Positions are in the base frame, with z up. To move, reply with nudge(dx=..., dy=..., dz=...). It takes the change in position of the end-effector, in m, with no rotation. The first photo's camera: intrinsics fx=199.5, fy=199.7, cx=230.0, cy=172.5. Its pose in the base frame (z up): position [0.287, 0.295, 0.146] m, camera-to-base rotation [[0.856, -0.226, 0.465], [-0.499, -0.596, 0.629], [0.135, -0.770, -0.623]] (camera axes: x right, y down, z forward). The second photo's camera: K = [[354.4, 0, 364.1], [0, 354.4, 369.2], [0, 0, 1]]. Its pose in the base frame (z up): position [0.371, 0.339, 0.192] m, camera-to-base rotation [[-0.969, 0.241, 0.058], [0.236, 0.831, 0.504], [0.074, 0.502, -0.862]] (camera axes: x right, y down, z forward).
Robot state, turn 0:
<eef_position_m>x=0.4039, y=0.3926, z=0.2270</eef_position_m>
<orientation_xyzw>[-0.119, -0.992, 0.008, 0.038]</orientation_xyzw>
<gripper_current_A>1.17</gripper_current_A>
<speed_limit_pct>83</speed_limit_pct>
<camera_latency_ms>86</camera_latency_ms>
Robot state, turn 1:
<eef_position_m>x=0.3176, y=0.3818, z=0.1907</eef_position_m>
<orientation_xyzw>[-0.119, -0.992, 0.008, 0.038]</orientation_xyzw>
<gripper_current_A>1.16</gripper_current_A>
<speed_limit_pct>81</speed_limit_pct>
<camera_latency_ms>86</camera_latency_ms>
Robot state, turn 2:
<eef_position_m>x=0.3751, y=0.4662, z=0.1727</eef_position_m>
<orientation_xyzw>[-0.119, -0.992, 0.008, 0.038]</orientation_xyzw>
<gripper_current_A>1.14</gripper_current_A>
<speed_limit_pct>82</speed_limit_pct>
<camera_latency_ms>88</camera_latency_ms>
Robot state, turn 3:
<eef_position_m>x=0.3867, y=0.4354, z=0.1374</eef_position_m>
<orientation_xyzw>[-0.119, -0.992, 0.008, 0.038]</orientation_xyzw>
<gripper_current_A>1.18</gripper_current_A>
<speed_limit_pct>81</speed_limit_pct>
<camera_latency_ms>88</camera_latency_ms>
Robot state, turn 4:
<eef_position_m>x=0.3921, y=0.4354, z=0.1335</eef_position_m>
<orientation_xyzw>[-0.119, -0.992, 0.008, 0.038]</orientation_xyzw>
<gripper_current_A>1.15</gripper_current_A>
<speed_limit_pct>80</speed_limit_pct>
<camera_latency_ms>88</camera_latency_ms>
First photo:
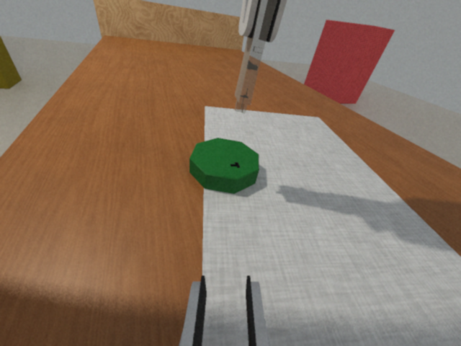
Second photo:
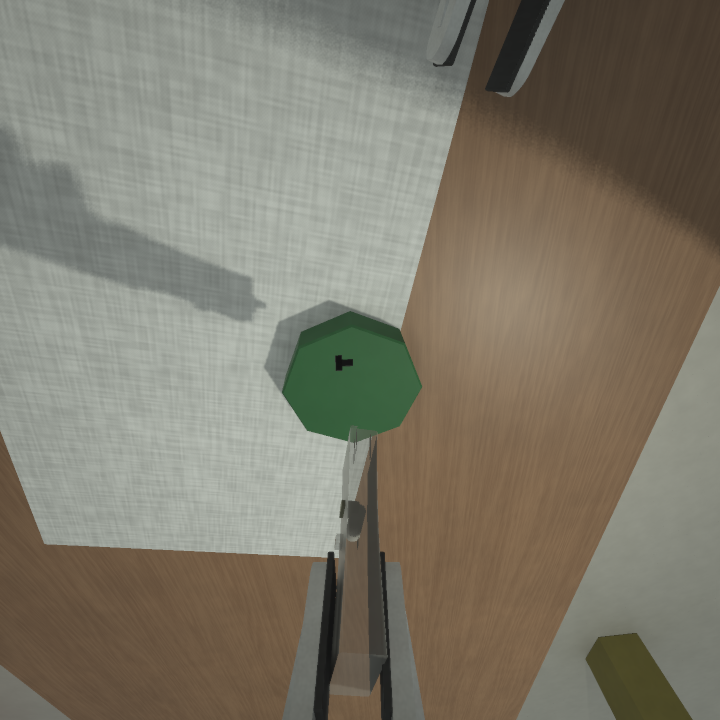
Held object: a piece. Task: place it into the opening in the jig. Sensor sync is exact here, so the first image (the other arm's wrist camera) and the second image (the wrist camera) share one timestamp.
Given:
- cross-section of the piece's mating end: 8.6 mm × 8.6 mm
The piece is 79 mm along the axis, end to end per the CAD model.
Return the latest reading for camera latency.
88 ms

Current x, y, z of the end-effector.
x=0.3921, y=0.4354, z=0.1335

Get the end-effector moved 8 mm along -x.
nudge(dx=-0.0080, dy=0.0000, dz=0.0000)
